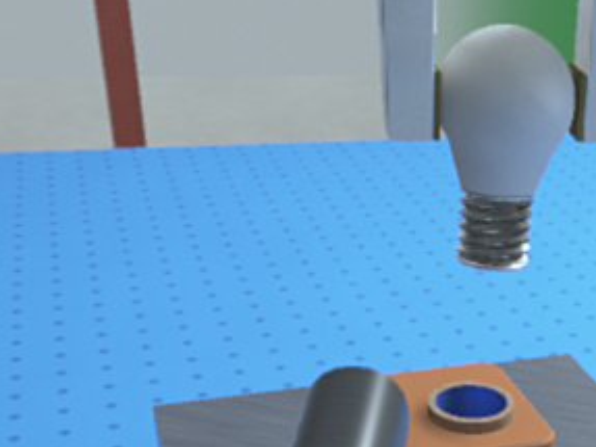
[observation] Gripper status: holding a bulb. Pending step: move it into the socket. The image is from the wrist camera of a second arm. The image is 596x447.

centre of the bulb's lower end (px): (491, 262)
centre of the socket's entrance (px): (471, 401)
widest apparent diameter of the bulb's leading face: 67 px
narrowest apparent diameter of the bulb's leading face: 18 px
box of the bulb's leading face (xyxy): [458, 252, 525, 271]
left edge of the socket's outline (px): (435, 399)
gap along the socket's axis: 35.1 mm
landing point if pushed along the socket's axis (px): (486, 398)
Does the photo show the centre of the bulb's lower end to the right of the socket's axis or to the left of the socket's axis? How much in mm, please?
3.5 mm right
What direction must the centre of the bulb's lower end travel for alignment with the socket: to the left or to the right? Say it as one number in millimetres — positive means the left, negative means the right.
3.5
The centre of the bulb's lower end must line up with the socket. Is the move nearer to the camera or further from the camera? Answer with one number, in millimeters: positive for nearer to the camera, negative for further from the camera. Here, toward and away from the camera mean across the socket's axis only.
2.1
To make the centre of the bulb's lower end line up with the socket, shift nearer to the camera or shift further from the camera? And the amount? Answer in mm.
2.1 mm nearer
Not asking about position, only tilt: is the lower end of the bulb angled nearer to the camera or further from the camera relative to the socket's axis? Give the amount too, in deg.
5 degrees nearer
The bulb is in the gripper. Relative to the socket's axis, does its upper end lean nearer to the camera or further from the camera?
further
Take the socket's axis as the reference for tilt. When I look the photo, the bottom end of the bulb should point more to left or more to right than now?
right
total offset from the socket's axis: 4.1 mm
